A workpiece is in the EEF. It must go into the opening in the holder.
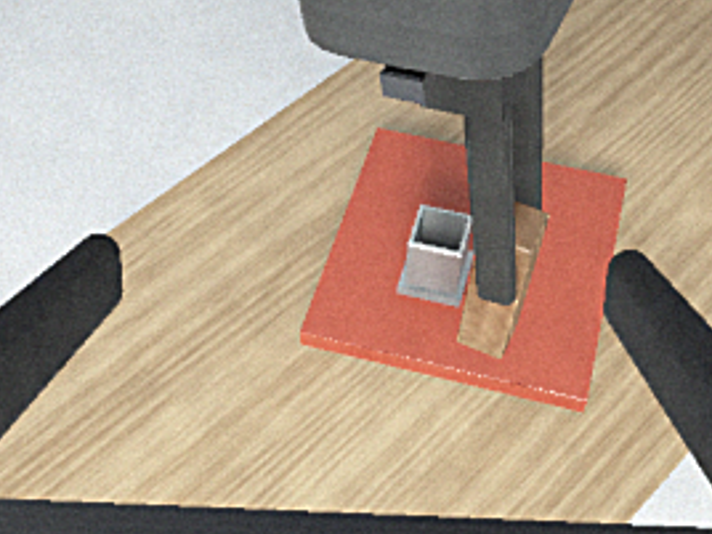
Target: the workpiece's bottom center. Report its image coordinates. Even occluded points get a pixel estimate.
(487, 333)
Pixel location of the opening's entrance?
(441, 229)
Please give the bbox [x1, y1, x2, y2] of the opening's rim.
[412, 207, 468, 251]
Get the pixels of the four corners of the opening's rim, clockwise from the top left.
(423, 207), (468, 217), (458, 251), (412, 241)
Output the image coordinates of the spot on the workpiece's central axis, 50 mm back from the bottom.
(512, 232)
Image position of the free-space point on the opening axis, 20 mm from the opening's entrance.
(445, 188)
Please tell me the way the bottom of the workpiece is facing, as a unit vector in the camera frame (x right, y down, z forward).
[-0.02, 0.54, 0.84]
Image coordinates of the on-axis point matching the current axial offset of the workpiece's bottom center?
(441, 224)
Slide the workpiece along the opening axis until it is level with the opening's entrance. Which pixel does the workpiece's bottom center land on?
(486, 337)
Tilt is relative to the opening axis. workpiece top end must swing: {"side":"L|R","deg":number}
{"side":"L","deg":2}
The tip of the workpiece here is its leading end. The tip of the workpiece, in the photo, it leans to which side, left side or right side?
left
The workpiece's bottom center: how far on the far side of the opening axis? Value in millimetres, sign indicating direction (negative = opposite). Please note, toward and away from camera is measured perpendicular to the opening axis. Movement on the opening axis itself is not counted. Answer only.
-40.0
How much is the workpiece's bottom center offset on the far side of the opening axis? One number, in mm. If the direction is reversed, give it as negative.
-40.0
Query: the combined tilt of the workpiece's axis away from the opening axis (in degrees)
2 degrees
